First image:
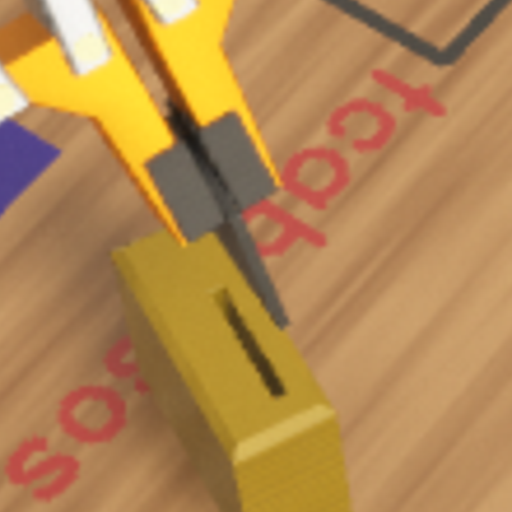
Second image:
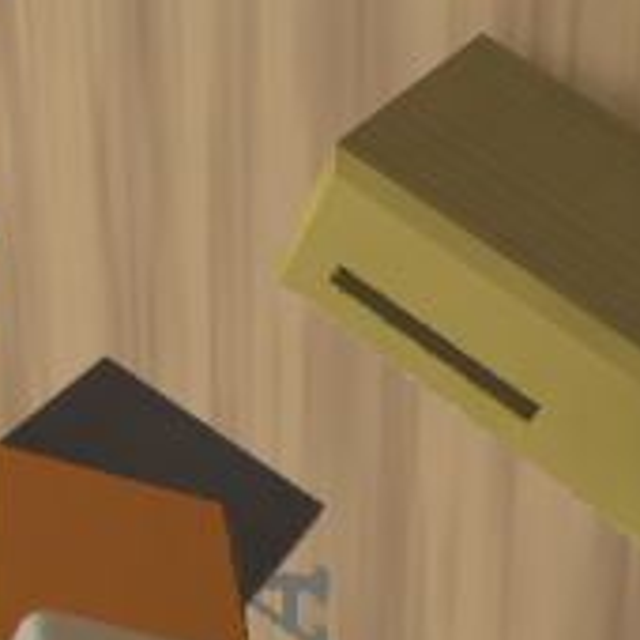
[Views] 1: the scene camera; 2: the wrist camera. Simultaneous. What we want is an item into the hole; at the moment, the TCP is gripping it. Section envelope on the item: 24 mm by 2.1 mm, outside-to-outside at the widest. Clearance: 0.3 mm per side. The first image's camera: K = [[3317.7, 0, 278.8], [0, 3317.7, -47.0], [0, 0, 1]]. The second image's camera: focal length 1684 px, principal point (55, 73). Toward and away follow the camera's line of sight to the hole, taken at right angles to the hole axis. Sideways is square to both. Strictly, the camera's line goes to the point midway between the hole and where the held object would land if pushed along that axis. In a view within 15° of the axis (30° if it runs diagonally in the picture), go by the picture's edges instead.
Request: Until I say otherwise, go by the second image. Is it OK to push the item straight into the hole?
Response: Not yet. Swing the item's rear end 8 degrees away from the camera, pivoting on its leading end. Move the item 8.4 mm down in the image and 1.7 mm towards the camera. Then slide it straight in.
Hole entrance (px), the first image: (248, 341)
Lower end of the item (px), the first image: (250, 277)
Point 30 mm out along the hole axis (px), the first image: (229, 242)
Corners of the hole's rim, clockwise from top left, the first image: (209, 292), (223, 285), (287, 392), (273, 398)
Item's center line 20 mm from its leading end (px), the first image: (219, 208)
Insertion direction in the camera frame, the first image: [0.10, 0.63, 0.77]
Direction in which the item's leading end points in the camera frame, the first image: [0.23, 0.61, 0.76]
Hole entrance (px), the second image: (432, 343)
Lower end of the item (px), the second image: (209, 435)
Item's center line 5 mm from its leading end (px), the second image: (185, 459)
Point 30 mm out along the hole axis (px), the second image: (290, 490)
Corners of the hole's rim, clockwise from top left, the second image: (339, 265), (540, 407), (529, 425), (329, 282)
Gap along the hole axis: 31.1 mm
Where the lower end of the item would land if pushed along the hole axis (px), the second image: (364, 293)
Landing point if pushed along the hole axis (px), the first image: (269, 379)
